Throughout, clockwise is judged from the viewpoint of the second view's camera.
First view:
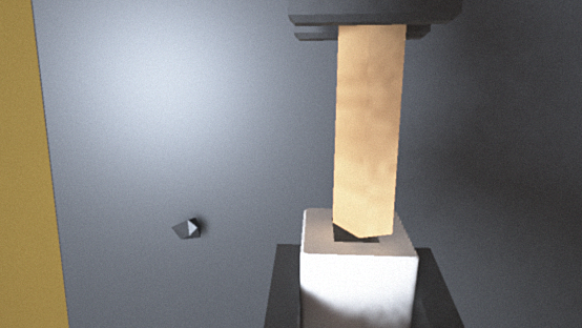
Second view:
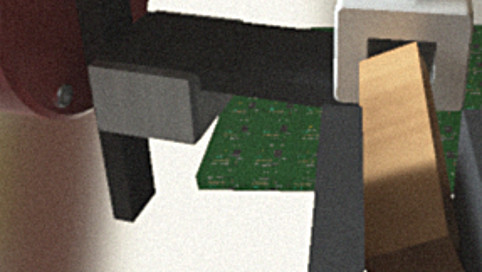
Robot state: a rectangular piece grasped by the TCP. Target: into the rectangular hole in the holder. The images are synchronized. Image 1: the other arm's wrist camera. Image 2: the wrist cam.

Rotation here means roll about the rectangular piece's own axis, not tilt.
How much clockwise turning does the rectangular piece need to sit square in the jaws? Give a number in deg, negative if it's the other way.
24
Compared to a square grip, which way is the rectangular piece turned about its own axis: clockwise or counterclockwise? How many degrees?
24° counterclockwise
